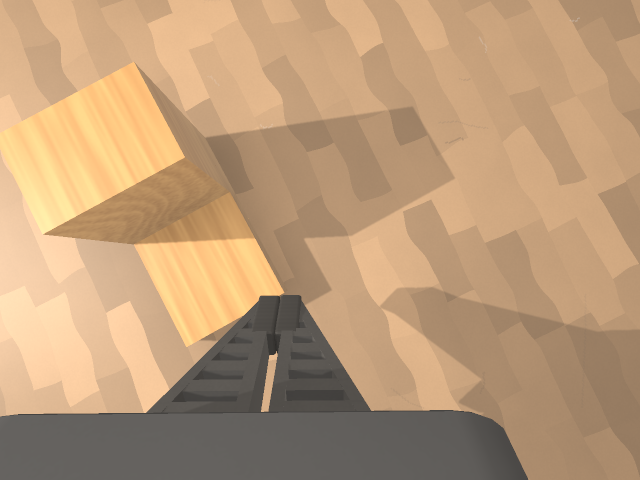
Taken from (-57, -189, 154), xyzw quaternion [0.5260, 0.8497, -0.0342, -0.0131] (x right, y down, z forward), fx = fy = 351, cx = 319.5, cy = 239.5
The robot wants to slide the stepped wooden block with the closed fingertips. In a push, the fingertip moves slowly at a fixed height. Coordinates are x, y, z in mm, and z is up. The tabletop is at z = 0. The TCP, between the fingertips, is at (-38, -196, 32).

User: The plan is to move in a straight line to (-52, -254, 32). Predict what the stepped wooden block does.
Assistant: It slides along with almost no turn.

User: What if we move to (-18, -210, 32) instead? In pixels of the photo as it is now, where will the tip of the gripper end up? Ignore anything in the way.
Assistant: (218, 341)

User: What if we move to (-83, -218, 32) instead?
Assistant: (281, 163)
